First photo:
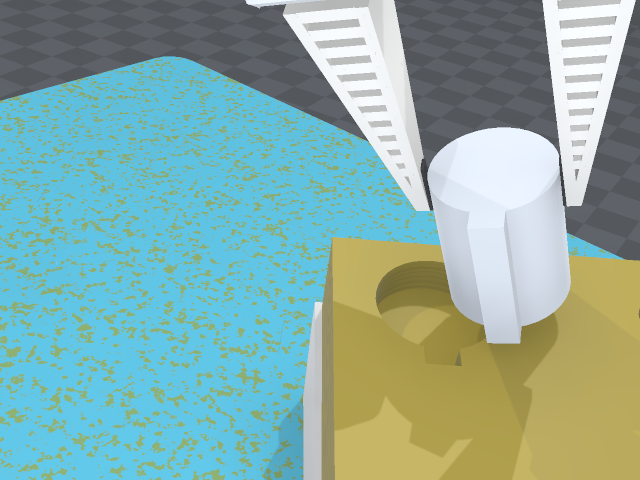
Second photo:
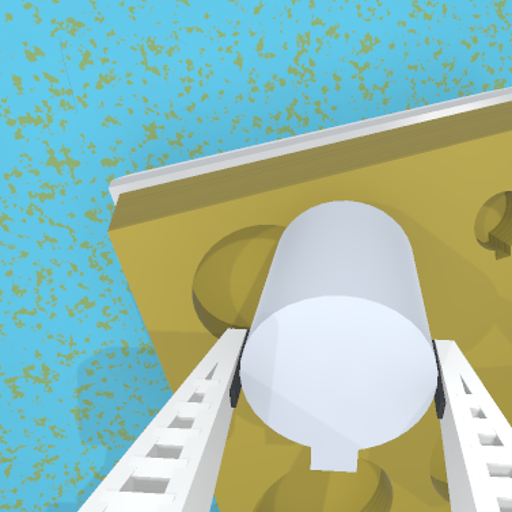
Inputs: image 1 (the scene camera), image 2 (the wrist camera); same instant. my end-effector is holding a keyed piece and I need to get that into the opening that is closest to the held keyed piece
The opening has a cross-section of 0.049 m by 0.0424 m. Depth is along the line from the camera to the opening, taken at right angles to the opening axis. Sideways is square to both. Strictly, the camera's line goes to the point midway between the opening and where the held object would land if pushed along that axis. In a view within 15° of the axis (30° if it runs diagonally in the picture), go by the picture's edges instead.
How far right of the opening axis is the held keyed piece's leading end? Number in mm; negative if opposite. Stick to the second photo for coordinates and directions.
24.7

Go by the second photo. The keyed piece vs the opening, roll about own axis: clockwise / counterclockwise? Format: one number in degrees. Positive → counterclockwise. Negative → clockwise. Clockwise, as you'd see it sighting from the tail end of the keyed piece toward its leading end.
-12

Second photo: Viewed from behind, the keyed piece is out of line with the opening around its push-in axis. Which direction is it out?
Clockwise

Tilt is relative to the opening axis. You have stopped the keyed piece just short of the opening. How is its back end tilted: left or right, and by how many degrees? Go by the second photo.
Left, 18°

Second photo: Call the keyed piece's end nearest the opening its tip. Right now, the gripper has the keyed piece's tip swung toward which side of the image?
Right

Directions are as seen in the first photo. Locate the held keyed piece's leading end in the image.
(509, 283)

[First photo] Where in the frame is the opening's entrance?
(436, 303)

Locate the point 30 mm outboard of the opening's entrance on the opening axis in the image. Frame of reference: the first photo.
(453, 239)

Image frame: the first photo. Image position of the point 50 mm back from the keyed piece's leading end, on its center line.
(493, 171)

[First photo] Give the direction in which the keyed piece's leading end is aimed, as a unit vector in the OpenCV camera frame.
[0.22, 0.71, 0.66]

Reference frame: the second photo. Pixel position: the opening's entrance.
(263, 289)

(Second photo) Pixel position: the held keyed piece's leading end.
(344, 265)

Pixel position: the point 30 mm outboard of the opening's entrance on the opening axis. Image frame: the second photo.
(282, 341)

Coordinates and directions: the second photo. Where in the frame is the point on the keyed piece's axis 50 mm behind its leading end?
(338, 375)

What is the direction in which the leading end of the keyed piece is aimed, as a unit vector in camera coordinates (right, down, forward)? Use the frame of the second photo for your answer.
[0.03, -0.46, 0.89]

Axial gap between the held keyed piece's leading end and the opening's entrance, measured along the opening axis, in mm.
7.8 mm

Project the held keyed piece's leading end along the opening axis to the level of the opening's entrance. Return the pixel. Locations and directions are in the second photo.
(336, 255)

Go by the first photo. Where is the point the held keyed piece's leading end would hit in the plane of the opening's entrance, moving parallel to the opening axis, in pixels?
(504, 299)

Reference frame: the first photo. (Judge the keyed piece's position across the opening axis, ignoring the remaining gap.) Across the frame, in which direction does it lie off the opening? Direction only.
right

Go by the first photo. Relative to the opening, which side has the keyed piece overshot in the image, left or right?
Right

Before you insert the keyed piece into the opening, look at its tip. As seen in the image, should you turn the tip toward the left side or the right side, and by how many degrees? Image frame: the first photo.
The left side, 18 degrees
